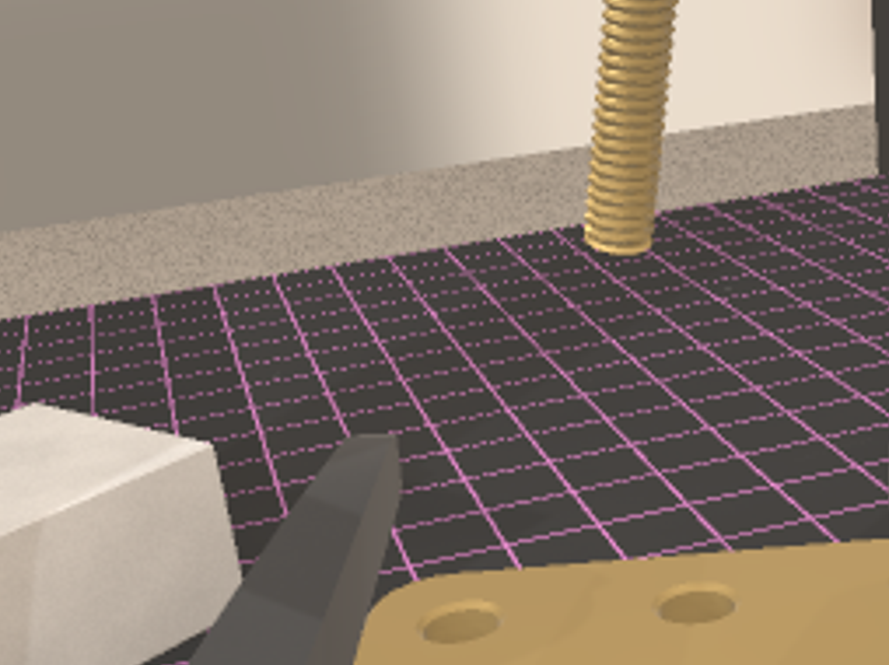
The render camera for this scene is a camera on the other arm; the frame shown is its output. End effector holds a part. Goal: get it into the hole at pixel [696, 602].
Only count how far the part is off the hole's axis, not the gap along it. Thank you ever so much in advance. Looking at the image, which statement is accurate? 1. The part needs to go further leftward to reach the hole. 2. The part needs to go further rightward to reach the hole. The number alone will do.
2
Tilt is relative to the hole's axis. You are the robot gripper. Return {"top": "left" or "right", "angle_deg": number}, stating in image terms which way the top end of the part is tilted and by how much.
{"top": "right", "angle_deg": 11}
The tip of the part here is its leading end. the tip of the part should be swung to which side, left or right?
right
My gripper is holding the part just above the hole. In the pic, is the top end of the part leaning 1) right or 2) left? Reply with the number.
1
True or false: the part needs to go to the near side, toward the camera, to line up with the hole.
True
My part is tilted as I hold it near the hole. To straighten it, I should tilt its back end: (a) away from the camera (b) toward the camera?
a
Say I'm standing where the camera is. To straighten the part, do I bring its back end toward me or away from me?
Away
